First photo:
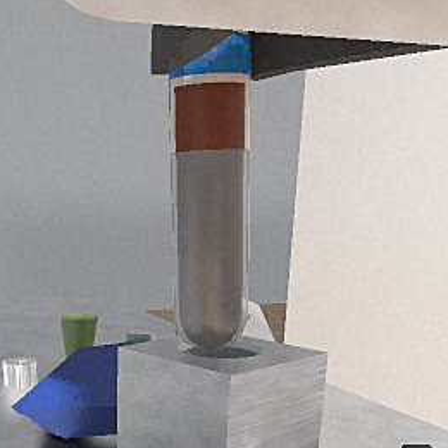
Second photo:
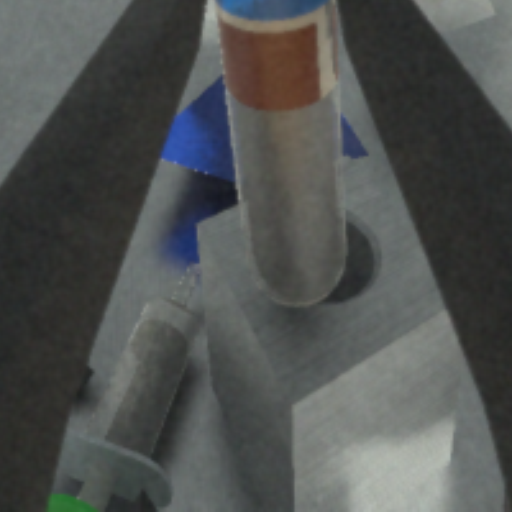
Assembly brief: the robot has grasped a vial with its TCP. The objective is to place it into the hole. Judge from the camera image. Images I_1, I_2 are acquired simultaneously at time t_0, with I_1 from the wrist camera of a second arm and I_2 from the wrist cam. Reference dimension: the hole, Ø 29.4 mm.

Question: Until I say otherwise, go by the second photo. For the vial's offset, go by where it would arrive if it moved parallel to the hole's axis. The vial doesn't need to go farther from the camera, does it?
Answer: Yes, it does.
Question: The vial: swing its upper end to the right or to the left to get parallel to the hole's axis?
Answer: right
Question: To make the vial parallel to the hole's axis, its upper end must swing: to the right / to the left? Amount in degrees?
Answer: 3° right
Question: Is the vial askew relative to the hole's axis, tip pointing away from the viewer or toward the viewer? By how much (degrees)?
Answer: 1° toward
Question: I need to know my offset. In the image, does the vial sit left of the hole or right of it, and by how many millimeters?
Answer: Left of it, 7 mm
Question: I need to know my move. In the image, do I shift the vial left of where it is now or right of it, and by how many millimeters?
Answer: Right of it, 7 mm
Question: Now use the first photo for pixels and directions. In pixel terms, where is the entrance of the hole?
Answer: (220, 348)
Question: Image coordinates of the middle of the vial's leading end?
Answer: (210, 349)
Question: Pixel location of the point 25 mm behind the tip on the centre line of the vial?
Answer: (210, 282)
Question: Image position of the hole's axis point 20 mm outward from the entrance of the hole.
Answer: (222, 297)
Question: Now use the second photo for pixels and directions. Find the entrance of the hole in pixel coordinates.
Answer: (324, 251)
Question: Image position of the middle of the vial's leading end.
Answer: (298, 282)
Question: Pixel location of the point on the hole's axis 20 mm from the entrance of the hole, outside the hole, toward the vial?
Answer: (324, 200)
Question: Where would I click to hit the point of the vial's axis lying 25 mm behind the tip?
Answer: (292, 214)
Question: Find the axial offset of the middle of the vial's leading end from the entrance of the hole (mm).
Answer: 2
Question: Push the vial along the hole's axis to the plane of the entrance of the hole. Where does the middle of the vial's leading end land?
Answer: (298, 288)
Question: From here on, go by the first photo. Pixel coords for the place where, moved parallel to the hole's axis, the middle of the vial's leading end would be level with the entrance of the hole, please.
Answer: (210, 356)
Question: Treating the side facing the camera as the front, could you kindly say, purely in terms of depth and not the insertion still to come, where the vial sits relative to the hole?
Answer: In front of it
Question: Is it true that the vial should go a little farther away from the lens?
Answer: Yes
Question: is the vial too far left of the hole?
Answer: yes
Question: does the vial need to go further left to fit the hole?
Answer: no
